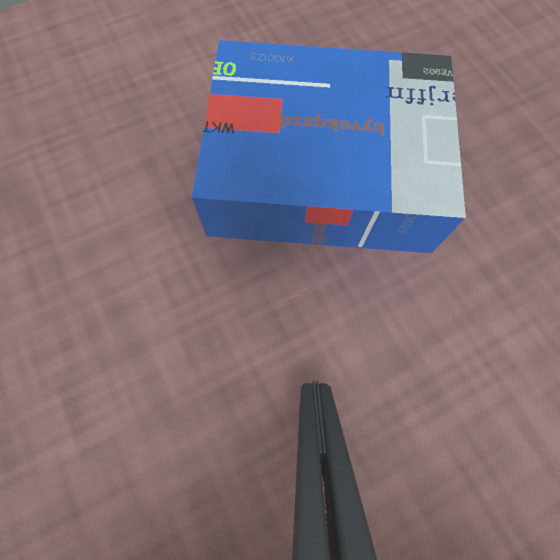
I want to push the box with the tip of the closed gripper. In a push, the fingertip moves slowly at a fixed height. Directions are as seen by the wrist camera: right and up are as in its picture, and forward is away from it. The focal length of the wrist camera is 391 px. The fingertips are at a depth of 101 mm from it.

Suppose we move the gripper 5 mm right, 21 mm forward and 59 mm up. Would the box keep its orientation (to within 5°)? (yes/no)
yes

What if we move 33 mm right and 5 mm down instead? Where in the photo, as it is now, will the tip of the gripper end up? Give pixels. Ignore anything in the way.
[444, 411]

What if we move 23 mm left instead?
[224, 392]

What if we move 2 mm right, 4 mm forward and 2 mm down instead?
[319, 394]
